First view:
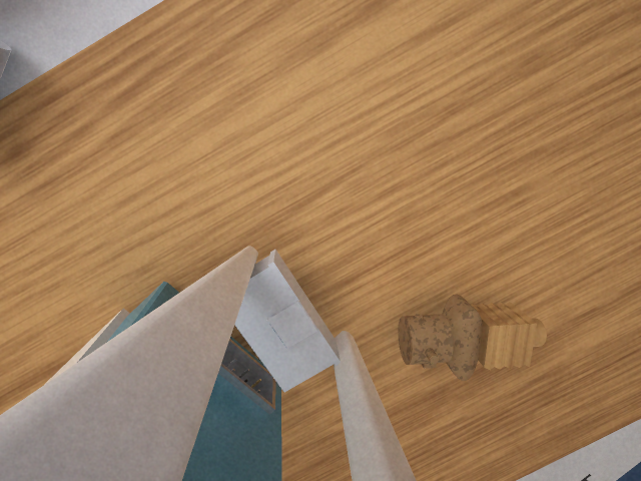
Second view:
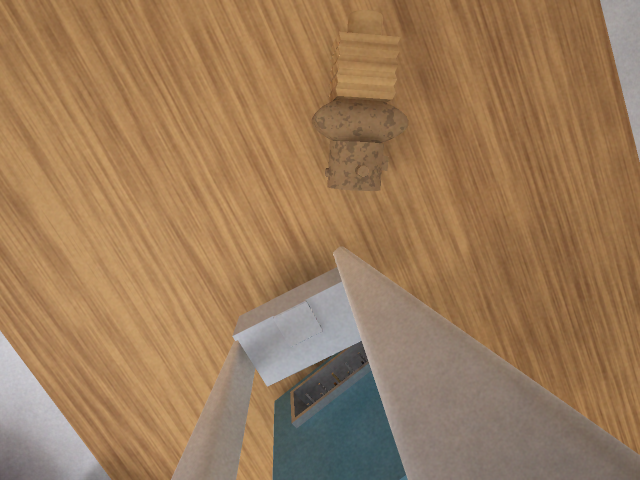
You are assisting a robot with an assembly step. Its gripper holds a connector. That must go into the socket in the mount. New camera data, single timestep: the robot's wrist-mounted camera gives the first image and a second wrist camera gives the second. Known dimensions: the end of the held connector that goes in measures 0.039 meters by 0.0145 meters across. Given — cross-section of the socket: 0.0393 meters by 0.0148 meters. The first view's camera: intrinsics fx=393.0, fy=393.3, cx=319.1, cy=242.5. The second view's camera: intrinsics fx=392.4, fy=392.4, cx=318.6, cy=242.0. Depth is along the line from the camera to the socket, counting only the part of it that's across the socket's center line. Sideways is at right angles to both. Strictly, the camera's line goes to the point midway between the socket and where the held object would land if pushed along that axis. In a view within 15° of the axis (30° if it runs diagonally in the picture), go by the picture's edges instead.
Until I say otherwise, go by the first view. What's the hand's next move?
Tilt the connector's back end 11° up in the image and 4° towards the camera, pivoting on its leading end. Turn it 3° counterclockwise, as seen from its back end. Then slide it straight in.
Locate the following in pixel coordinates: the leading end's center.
[253, 337]
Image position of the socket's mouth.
[231, 356]
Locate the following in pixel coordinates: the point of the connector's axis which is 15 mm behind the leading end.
[291, 314]
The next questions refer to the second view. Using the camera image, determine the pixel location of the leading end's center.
[319, 350]
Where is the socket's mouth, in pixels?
[337, 370]
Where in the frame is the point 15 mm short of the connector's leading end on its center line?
[298, 314]
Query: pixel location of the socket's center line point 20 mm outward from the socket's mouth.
[301, 330]
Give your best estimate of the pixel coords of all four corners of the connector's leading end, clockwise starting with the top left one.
[270, 363], [366, 316], [374, 335], [267, 387]
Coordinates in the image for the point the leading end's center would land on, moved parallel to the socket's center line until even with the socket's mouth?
[337, 370]
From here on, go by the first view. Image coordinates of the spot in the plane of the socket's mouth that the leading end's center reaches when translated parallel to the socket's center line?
[231, 356]
